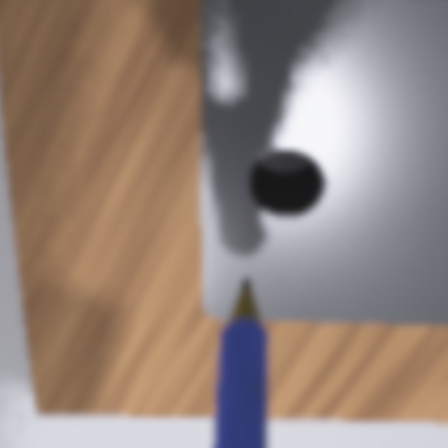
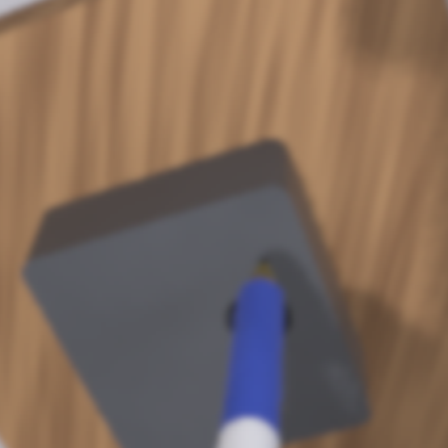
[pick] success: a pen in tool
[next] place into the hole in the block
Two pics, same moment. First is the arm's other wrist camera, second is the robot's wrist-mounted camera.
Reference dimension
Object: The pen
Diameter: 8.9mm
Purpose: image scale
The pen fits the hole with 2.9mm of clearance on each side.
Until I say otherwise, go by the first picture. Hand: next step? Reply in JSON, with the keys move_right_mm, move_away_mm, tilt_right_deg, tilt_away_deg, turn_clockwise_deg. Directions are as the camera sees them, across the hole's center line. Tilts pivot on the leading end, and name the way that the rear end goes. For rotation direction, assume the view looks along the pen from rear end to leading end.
{"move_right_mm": 7.9, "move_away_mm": -17.3, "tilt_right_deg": 1, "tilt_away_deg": -7, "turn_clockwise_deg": 0}
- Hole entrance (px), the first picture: (287, 183)
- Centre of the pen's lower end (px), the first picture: (246, 277)
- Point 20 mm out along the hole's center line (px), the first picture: (290, 231)
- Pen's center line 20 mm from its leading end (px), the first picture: (244, 345)
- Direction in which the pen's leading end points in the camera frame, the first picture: [0.02, -0.72, 0.70]
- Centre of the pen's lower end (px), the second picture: (264, 259)
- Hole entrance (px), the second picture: (259, 318)
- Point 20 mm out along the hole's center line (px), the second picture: (258, 374)
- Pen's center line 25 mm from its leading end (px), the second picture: (259, 316)
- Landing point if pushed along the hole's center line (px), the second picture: (264, 245)
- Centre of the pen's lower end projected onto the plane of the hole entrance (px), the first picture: (247, 264)
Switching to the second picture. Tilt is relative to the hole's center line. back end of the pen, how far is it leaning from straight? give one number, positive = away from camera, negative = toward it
-7°
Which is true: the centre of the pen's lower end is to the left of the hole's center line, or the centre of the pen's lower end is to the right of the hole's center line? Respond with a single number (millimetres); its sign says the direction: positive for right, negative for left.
0.9
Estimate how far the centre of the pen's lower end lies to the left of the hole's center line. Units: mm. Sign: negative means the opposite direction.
-0.9
